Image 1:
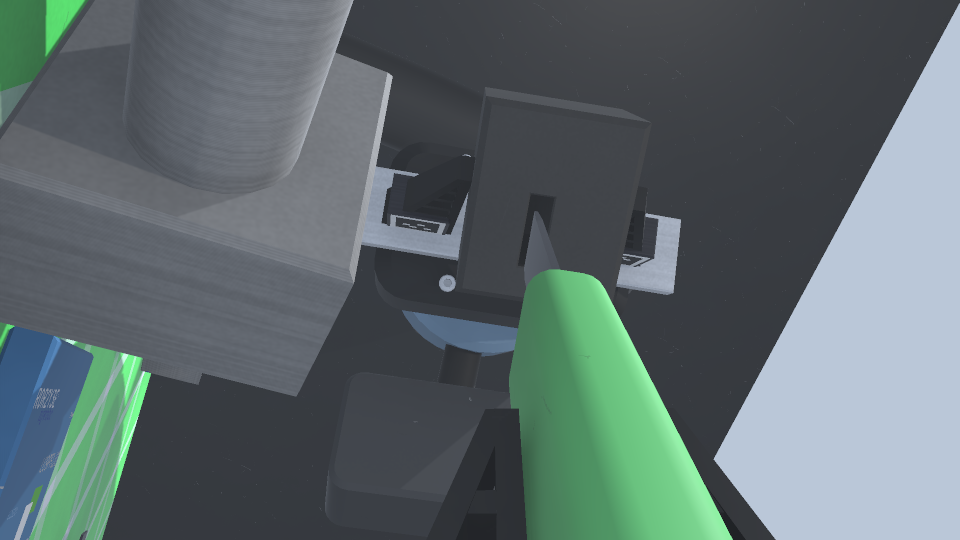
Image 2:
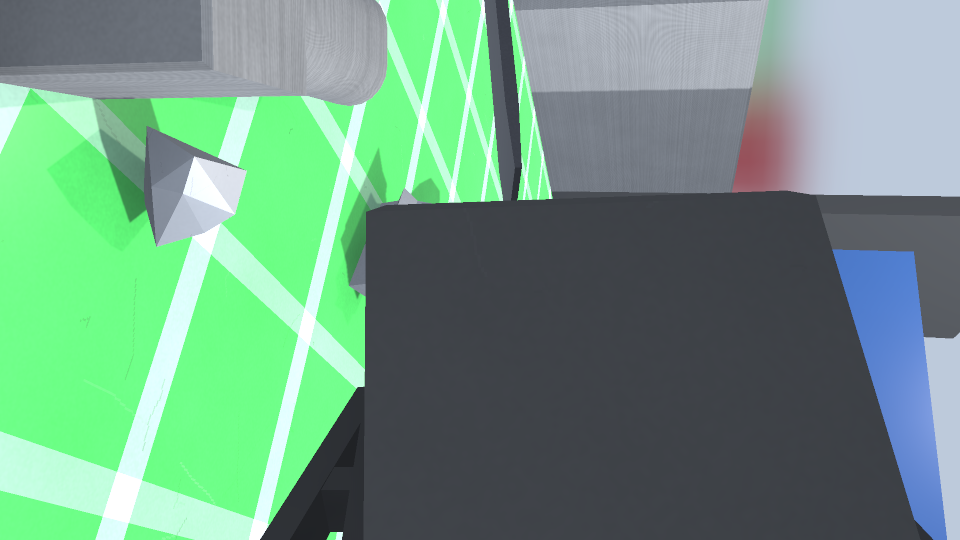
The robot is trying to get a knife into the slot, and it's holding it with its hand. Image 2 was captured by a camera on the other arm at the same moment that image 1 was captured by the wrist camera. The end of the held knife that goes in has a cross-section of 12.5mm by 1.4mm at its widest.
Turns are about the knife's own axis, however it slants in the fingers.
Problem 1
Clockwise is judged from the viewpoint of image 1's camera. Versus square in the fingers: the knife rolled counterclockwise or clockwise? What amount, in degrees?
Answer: Clockwise, 9 degrees
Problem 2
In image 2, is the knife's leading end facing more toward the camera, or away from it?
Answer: Toward
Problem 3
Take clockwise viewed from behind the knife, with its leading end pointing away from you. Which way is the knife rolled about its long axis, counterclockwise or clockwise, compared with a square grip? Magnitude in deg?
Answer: Clockwise, 9 degrees
